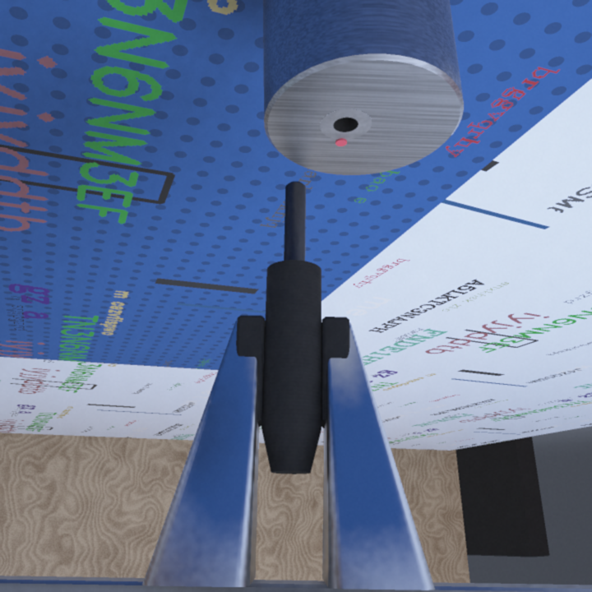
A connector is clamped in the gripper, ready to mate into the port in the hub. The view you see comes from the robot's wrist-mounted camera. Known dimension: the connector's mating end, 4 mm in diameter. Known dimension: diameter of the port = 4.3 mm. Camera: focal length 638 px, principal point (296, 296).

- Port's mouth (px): (345, 124)
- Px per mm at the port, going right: 5.9
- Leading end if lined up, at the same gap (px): (346, 132)
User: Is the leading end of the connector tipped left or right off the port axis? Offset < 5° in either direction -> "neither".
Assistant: neither
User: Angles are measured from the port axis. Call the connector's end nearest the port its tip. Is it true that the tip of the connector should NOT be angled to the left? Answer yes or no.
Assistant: no
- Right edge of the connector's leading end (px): (302, 184)
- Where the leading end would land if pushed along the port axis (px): (295, 177)
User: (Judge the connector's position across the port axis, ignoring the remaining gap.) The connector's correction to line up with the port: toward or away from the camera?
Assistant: Toward
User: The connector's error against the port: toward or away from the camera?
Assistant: Away
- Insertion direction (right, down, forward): [-0.03, -0.94, 0.34]
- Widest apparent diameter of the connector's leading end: 14 px
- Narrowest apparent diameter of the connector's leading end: 7 px
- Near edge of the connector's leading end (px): (295, 181)
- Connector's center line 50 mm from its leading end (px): (291, 448)
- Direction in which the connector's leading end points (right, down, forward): [0.02, -0.94, 0.34]
